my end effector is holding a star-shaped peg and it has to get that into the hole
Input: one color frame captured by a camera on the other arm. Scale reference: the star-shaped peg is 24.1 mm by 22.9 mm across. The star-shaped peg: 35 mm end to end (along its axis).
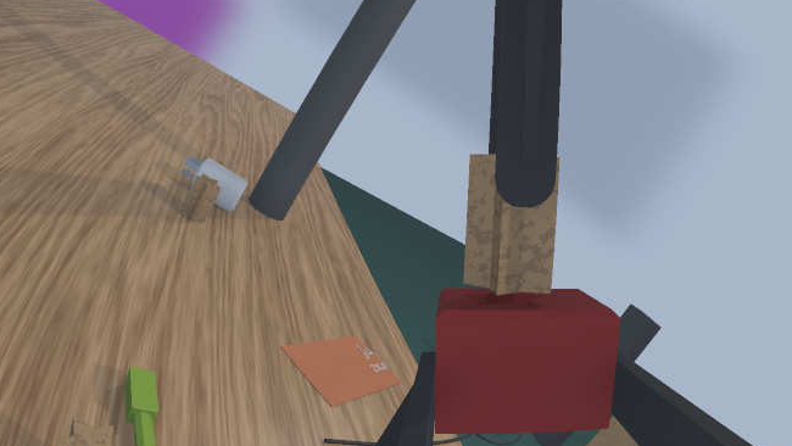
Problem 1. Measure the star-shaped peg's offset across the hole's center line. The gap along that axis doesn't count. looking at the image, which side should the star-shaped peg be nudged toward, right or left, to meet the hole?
left
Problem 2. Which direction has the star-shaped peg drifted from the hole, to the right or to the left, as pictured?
It has drifted to the right.
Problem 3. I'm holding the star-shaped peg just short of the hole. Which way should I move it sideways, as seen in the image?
Left.
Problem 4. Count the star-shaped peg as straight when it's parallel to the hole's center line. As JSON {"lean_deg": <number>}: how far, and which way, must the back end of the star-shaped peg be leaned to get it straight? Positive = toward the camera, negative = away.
{"lean_deg": -3}
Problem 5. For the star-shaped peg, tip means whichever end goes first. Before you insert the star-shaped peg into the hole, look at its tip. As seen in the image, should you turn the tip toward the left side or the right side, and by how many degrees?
The right side, 2 degrees
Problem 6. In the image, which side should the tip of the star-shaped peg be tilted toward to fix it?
Right
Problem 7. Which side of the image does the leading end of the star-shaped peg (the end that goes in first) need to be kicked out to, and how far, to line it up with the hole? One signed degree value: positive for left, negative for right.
-2°
